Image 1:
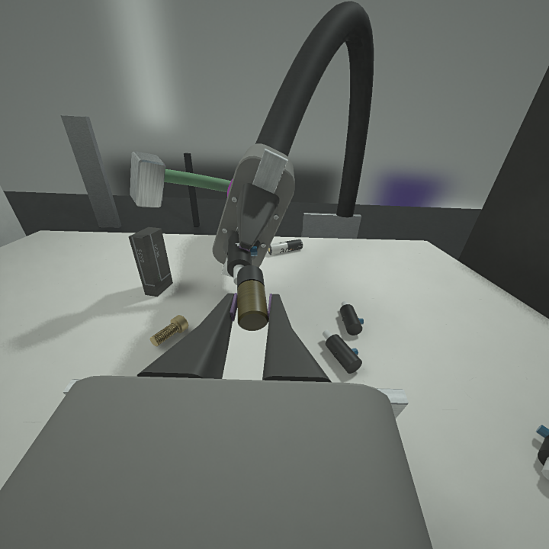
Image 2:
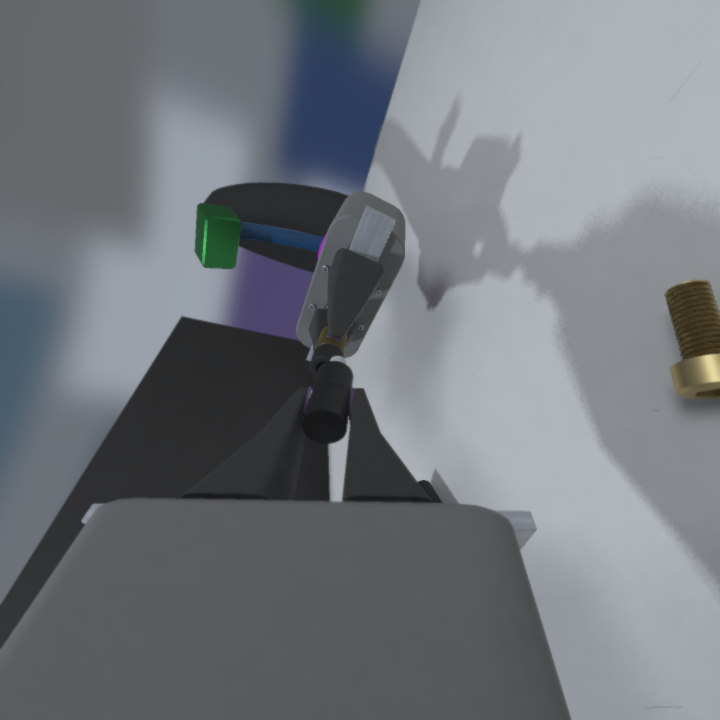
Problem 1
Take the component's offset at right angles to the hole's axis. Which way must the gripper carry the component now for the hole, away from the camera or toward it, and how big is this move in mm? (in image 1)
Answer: Toward the camera, 5.5 mm.
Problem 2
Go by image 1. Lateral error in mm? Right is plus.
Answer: -7.1 mm
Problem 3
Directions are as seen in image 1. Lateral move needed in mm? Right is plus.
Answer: 7.1 mm
